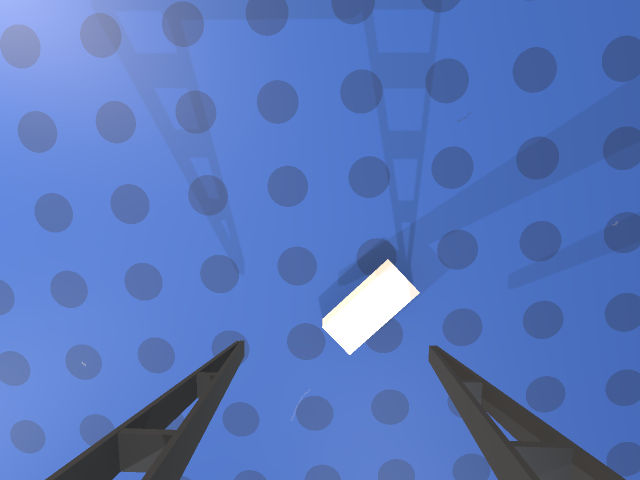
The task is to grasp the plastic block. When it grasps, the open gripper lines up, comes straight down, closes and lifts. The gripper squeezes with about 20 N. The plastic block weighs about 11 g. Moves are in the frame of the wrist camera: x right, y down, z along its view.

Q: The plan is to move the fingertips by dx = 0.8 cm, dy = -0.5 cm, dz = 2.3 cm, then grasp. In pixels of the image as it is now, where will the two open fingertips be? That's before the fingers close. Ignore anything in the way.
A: (270, 323) and (429, 326)

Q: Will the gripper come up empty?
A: No.

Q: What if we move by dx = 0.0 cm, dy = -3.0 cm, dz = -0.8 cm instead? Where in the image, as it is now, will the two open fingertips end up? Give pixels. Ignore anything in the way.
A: (239, 285) and (435, 289)
